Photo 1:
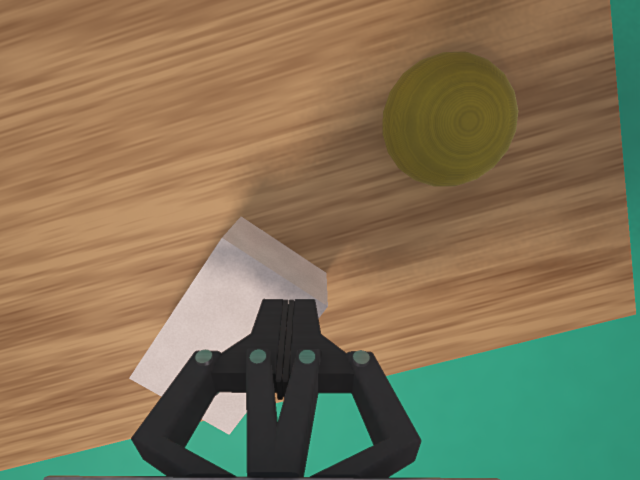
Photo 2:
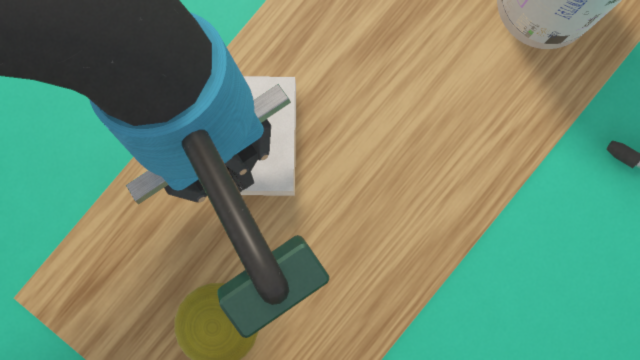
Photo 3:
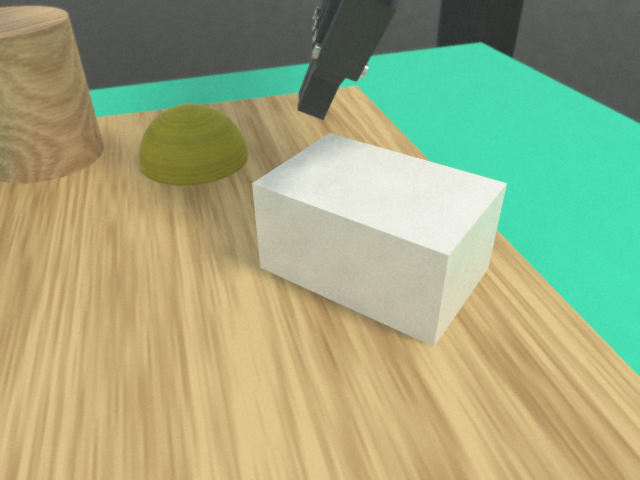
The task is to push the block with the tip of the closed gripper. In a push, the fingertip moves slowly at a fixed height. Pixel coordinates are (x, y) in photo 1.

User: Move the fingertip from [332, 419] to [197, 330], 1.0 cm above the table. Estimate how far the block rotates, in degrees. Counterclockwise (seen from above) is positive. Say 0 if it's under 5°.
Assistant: -50
